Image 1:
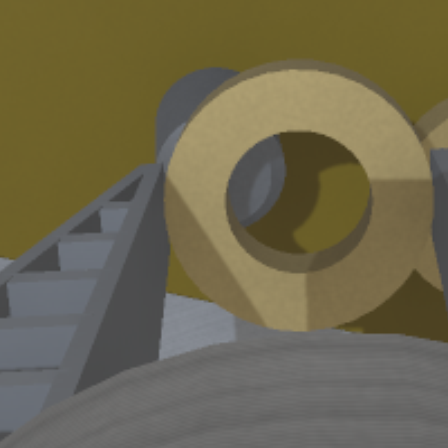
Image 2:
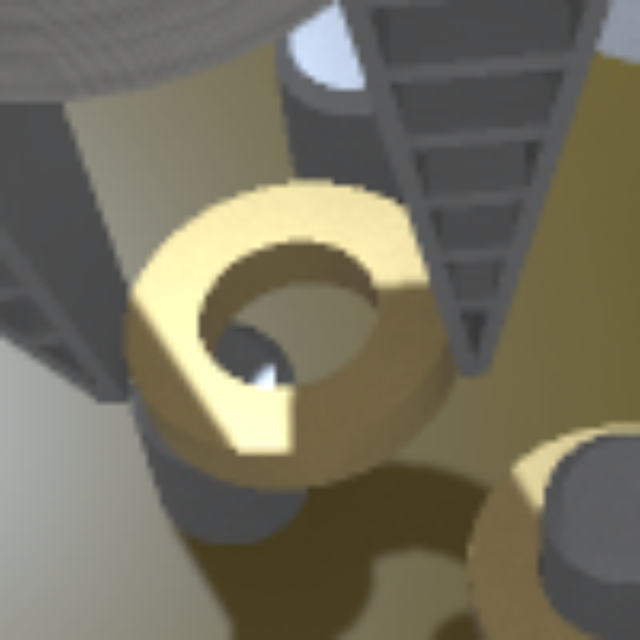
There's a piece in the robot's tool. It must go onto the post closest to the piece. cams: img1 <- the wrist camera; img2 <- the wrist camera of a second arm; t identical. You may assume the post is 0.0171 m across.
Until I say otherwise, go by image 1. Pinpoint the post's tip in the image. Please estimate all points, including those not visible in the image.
(221, 179)
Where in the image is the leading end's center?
(299, 186)
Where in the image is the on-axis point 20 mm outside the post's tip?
(229, 249)
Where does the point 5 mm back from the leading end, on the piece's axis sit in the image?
(298, 198)
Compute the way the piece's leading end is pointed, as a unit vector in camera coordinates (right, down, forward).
[0.00, -0.13, 0.99]
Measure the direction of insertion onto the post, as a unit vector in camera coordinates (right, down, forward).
[-0.11, -0.25, 0.96]
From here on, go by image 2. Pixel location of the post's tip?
(210, 382)
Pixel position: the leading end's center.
(301, 354)
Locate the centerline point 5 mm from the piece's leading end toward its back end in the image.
(291, 323)
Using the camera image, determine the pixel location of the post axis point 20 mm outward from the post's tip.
(184, 276)
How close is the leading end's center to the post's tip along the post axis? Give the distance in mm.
5 mm
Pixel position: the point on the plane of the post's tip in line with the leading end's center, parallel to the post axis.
(305, 378)
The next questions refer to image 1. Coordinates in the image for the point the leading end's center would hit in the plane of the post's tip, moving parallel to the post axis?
(295, 171)
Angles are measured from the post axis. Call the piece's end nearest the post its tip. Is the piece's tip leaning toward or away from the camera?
It's leaning away from the camera.
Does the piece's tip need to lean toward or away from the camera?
It needs to lean toward the camera.
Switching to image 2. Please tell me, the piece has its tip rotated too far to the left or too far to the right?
Too far to the right.
